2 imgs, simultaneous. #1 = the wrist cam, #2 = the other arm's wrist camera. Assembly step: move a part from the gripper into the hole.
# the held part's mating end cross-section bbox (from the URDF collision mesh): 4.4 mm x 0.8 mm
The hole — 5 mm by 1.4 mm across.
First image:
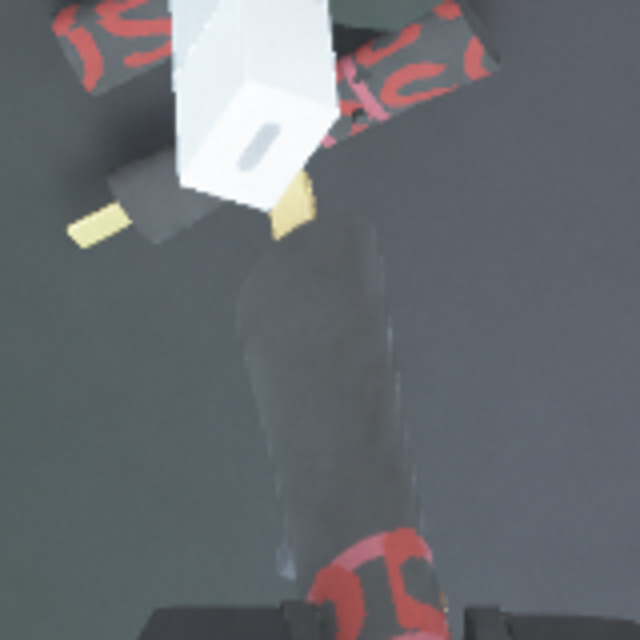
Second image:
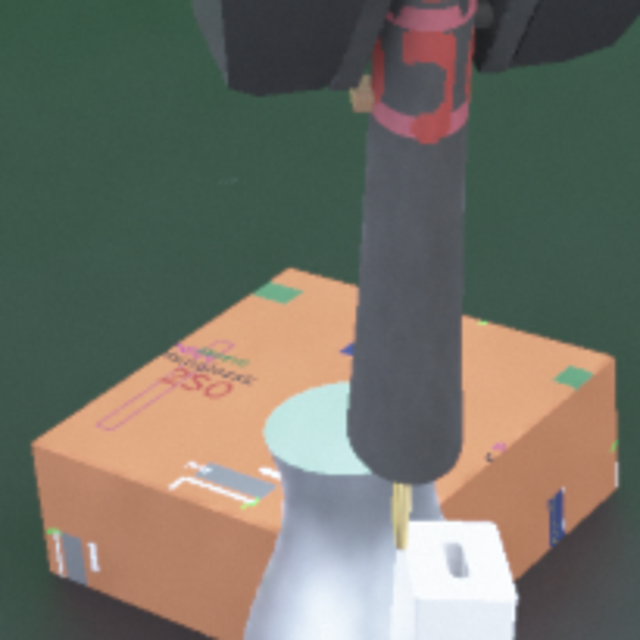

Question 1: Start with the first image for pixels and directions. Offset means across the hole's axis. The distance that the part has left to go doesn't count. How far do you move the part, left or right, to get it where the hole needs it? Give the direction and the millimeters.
1.7 mm left

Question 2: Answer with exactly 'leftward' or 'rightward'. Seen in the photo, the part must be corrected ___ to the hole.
leftward

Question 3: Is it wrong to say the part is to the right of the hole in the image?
No

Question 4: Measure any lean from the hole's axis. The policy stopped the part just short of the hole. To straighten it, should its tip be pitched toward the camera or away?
Its tip should be pitched toward the camera.

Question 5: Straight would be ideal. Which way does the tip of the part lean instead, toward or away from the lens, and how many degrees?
Away from the lens, 3°

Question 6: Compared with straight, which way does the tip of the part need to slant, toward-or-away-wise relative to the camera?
Toward the camera

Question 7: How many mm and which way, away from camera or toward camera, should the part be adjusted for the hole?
4.2 mm toward the camera.

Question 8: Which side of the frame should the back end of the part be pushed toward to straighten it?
Left
